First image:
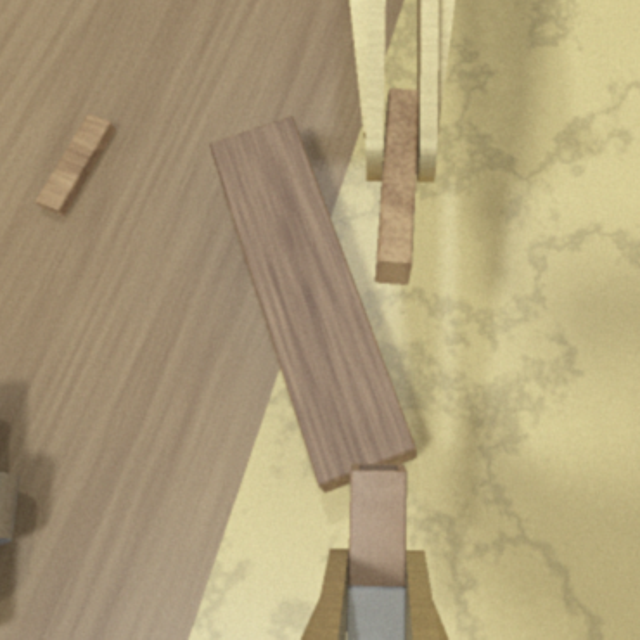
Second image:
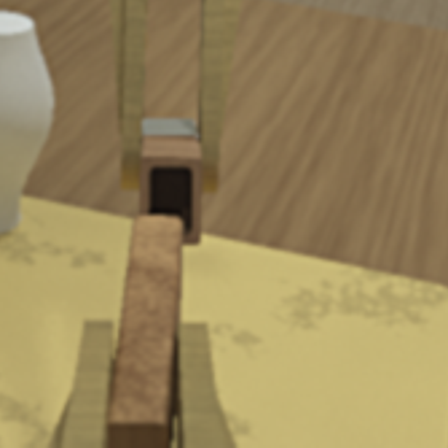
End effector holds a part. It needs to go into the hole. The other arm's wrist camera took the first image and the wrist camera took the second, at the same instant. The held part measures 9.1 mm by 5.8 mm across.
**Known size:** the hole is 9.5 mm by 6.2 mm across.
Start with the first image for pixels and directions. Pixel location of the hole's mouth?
(378, 467)

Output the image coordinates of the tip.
(393, 273)

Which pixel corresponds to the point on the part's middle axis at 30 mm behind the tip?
(401, 122)

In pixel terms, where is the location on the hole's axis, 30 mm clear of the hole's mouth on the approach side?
(381, 280)

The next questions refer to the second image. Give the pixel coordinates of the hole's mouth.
(170, 200)

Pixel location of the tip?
(157, 251)

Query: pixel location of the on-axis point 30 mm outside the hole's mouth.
(173, 262)

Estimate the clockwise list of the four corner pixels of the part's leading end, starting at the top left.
(132, 215), (182, 216), (182, 287), (133, 286)

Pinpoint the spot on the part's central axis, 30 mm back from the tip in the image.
(140, 433)

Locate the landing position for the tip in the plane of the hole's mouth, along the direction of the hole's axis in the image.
(157, 190)

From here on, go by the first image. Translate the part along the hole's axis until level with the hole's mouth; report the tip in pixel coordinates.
(390, 468)

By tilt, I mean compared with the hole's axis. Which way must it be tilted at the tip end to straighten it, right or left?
right

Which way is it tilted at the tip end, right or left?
left

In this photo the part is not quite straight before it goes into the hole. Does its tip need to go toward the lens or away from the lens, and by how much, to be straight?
Away from the lens, 17°

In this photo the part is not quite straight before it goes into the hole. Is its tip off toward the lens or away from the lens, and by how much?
Toward the lens, 17°

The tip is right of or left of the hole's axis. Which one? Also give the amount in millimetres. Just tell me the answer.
Right, 1.9 mm

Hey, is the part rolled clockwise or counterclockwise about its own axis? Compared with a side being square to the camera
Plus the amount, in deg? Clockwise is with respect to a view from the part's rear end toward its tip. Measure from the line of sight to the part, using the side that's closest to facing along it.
Counterclockwise, 2°

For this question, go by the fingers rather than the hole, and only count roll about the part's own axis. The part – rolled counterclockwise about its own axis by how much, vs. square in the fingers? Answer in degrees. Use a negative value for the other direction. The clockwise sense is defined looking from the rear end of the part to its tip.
2

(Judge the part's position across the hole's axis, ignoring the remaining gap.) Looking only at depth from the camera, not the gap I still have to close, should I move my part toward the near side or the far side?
Toward the far side.

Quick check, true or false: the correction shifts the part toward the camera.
False

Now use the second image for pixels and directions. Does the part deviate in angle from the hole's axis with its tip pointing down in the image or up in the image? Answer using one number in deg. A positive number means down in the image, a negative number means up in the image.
-17

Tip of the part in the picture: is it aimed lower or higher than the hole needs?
higher
